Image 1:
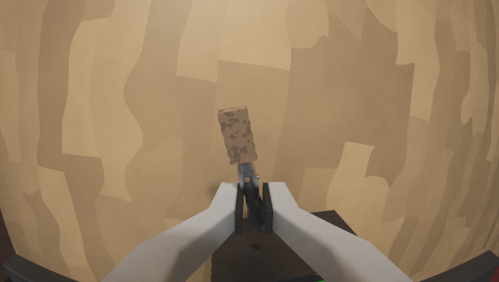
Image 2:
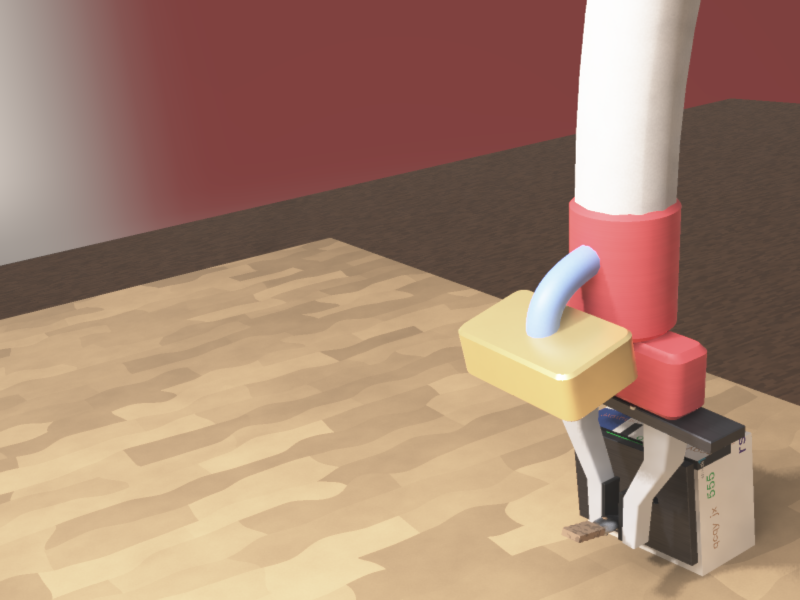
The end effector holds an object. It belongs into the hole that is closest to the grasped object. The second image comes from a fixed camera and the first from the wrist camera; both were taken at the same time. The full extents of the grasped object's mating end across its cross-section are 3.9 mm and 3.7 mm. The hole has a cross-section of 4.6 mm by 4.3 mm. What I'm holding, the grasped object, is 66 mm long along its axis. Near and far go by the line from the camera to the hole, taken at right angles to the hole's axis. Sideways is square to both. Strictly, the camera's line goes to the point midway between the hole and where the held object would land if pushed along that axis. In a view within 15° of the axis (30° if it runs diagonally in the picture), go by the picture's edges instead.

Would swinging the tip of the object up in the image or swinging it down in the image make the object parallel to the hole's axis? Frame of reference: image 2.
Up
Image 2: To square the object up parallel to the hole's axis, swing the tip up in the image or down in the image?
Up
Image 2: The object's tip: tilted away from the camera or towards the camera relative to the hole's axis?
Away
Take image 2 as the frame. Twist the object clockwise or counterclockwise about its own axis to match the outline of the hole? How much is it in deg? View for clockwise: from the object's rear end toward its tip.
Hard to tell from this view: probably between 2° clockwise and 35° counterclockwise. I'd look again from closer, or from another side.
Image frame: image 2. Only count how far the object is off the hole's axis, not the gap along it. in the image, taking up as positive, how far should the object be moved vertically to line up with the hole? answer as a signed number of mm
+3.0 mm
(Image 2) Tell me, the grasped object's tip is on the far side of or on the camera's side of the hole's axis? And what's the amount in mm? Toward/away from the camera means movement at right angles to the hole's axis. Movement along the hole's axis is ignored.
Far side, 6.8 mm
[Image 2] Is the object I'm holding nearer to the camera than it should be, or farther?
It's farther than it should be.
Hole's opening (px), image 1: (255, 246)
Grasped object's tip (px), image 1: (260, 230)
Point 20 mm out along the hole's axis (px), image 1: (256, 212)
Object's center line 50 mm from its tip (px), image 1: (241, 148)
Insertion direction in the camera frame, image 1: [0.00, 0.98, 0.21]
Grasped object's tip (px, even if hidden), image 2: (642, 513)
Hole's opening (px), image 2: (655, 500)
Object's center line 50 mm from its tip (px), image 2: (589, 529)
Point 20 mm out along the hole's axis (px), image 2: (627, 514)
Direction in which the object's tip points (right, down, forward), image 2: [0.66, -0.01, 0.75]
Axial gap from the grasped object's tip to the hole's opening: 5.3 mm
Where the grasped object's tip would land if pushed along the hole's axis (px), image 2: (650, 509)
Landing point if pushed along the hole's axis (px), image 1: (260, 238)
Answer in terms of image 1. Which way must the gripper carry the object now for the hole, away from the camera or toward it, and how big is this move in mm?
Toward the camera, 7.0 mm.
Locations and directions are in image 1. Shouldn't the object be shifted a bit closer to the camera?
Yes
